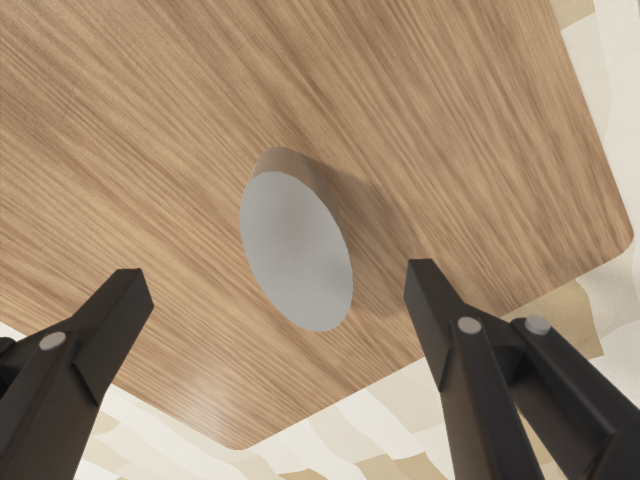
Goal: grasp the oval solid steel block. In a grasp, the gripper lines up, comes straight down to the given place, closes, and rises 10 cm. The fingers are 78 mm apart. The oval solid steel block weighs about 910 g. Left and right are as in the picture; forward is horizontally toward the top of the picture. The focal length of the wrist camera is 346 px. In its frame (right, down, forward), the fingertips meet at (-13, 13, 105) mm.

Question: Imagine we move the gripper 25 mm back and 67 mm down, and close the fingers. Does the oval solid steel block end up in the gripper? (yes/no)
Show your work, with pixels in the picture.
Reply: Open fingertips: (212, 243) and (366, 238)
Their height above the table: 18 mm
Way in: clear.
The fingers overlap it by 17 mm from their tips.
Width at the pads: 48 mm
Once gripped, the pads press on it about 5° from head-on.
Weight: about 910 g
Center of mass: (300, 243), 2 mm horizontally from the middle of where it's gripped
The pads can hold that.
Answer: yes
